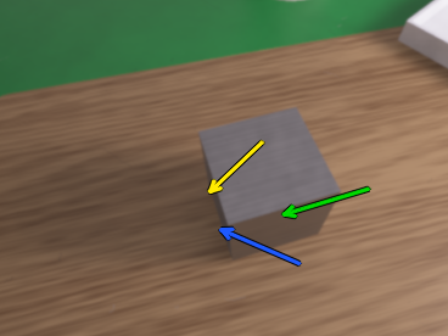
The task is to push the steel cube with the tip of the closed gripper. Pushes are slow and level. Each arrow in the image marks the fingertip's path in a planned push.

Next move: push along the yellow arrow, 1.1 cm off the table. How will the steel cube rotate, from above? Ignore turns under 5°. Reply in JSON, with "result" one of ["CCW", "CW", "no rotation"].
{"result": "CCW"}
